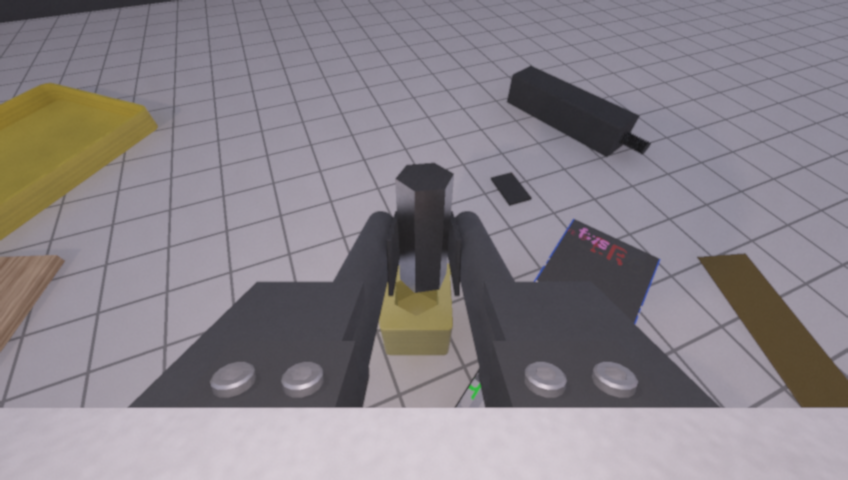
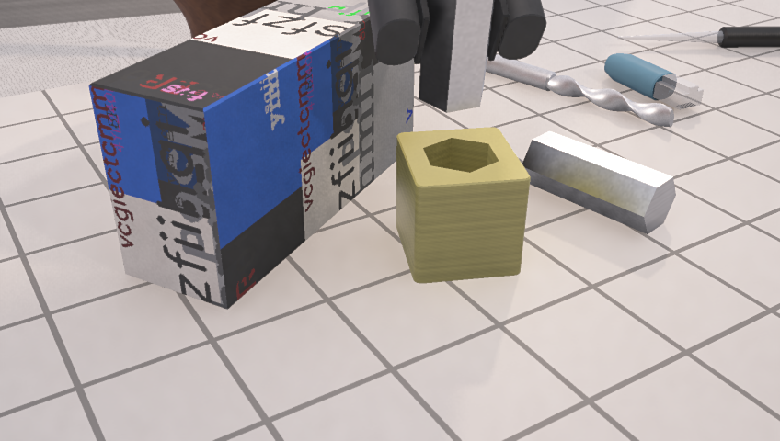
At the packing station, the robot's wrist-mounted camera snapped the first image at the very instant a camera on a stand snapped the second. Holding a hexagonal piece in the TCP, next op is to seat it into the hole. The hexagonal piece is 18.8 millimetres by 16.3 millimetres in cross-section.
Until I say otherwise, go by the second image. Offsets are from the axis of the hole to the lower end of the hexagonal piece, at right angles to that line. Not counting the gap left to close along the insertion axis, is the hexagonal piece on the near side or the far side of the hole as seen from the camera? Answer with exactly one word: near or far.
far
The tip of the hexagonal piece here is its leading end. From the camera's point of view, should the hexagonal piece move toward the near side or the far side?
Toward the near side.
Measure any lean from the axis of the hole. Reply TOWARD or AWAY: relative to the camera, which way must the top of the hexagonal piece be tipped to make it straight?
AWAY
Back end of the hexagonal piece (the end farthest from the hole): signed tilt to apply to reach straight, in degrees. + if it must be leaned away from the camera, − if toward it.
11°
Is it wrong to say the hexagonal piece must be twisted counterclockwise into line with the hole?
No
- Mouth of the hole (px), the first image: (416, 293)
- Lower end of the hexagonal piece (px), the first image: (423, 275)
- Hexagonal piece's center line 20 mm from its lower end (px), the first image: (424, 237)
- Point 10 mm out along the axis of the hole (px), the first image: (416, 281)
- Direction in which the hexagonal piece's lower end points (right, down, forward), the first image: [-0.01, 0.76, 0.65]
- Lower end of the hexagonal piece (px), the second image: (451, 93)
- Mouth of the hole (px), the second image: (460, 154)
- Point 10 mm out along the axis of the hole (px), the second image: (462, 121)
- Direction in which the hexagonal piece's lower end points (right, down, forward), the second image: [-0.03, 0.74, 0.67]
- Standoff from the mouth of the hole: 17.4 mm
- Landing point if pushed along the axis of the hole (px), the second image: (448, 152)
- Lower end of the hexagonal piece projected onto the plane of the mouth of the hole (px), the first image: (423, 297)
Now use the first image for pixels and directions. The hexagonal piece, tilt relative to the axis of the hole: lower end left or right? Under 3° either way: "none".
none
